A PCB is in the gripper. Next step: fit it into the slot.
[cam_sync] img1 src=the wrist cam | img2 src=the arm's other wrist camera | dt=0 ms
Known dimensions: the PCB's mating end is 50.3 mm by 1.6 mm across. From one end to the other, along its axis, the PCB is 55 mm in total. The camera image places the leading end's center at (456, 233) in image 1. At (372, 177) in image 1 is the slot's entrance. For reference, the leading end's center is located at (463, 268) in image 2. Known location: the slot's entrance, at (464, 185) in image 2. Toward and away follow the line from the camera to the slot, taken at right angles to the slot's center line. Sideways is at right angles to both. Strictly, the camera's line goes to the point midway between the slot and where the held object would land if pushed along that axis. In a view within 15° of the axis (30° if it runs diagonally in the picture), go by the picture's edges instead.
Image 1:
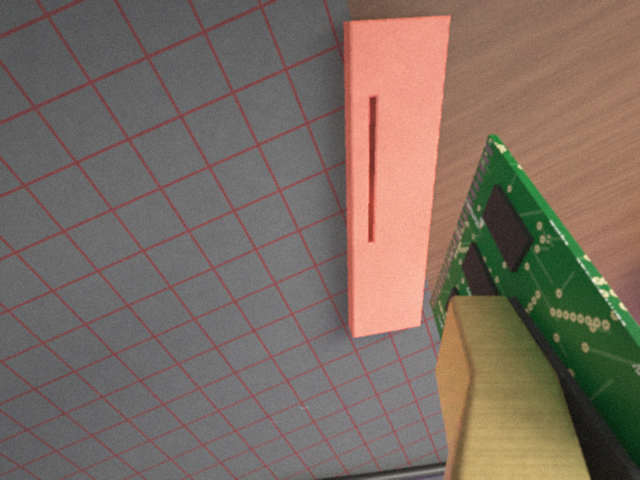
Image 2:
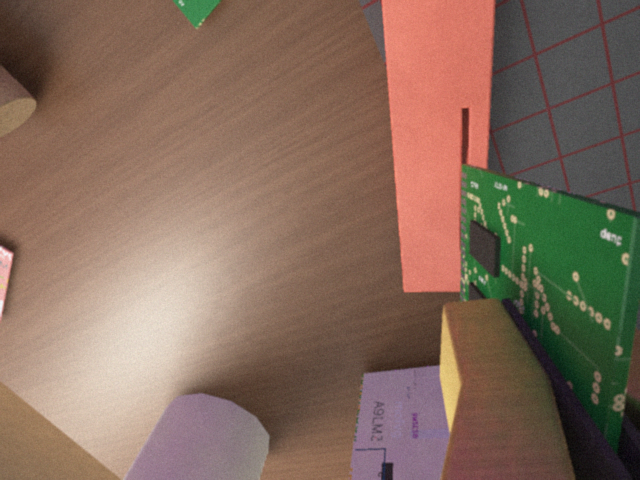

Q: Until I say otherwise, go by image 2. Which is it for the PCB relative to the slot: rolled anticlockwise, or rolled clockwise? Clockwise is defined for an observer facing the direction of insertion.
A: clockwise

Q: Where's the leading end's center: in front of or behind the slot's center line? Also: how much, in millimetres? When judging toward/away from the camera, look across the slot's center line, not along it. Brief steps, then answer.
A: Image 2: leading end at (463, 268), slot at (464, 185)
Image 1: leading end at (456, 233), slot at (372, 177)
Let g be the gap along the axis, d the offset away from image 2's camera, and s the offset to the right in image 2
s ≈ -5.6 mm
In image 2 it looks 19.2 mm out along the axis: 0.42 g + 0.91 d + 0.04 s = 19.2
In image 1 it looks 22.9 mm out along the axis: 0.45 g - 0.79 d - 0.42 s = 22.9
Solving: g = 45.9 mm, d = 0.1 mm
Answer: 0.1 mm behind

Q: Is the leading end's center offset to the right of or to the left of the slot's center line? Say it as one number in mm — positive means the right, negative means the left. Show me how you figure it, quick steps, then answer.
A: Leading end at (463, 268), slot at (464, 185)
Gap along the axis ≈ 45.9 mm
Pushed straight in, it lands at (447, 190)
Its miss has a component of 17.6 px to the left
Scale that way ≈ 3.14 px/mm
Offset = 17.6 / 3.14 = 5.6 mm
Answer: -5.6

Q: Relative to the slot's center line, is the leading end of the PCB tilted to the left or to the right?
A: left

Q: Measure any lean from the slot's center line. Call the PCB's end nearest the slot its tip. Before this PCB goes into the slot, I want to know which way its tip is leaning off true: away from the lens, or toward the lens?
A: Away from the lens

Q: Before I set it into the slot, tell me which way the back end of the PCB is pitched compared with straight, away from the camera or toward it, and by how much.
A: Toward the camera by 12°

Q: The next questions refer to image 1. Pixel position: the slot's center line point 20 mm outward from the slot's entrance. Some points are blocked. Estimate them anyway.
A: (393, 200)

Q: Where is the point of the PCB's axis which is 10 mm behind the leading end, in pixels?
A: (469, 265)

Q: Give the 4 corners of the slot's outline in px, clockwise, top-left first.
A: (370, 97), (377, 96), (373, 242), (368, 243)

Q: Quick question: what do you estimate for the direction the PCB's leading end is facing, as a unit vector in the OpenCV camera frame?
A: [-0.03, -0.69, 0.73]

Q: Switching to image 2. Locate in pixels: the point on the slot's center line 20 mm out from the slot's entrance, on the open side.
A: (472, 212)

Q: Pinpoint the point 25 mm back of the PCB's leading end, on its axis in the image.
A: (504, 315)

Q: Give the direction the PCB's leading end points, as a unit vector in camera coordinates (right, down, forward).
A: [0.06, -0.28, 0.96]

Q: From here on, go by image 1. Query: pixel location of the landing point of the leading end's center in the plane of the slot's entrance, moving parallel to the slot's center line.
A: (387, 170)

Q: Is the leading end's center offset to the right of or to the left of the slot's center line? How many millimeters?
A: 5.3 mm right

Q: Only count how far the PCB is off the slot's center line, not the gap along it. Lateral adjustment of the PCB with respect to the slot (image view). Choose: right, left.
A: Left
